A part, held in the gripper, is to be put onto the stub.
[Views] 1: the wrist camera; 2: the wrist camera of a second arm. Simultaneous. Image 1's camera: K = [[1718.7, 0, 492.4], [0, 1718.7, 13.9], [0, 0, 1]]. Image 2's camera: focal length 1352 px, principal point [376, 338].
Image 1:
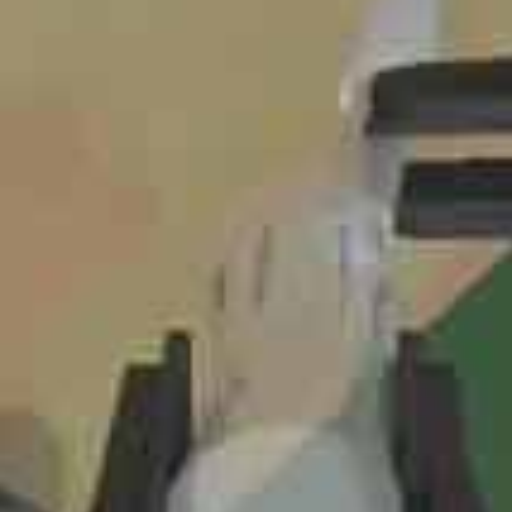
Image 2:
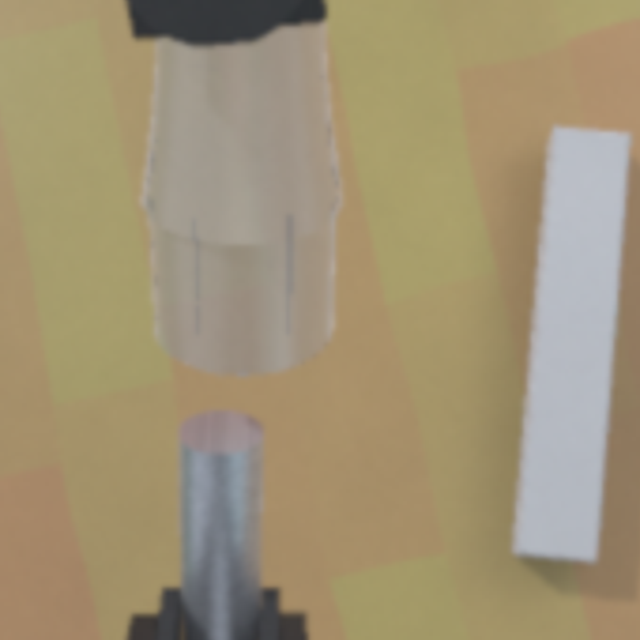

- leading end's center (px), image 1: [304, 248]
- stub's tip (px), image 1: [354, 231]
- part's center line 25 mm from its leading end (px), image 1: [298, 343]
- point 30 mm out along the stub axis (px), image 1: [331, 336]
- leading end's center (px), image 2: [244, 328]
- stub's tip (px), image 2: [221, 431]
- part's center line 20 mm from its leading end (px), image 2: [242, 165]
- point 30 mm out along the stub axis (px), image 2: [221, 181]
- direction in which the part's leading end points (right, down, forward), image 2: [-0.04, 0.85, 0.53]
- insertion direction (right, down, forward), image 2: [-0.05, 0.89, 0.45]
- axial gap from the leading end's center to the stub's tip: 11 mm
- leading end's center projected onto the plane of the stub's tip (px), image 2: [243, 410]
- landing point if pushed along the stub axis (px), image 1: [314, 214]
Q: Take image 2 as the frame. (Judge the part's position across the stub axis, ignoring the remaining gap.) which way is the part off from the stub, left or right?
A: right
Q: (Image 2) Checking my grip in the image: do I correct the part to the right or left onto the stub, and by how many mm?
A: Left, 3 mm
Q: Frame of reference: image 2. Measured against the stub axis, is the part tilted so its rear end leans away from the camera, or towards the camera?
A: towards
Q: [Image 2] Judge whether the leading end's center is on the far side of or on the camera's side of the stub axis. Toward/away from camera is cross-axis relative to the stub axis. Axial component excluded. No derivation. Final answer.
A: far side
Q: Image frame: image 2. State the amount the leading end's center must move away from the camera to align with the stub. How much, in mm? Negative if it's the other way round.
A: -5
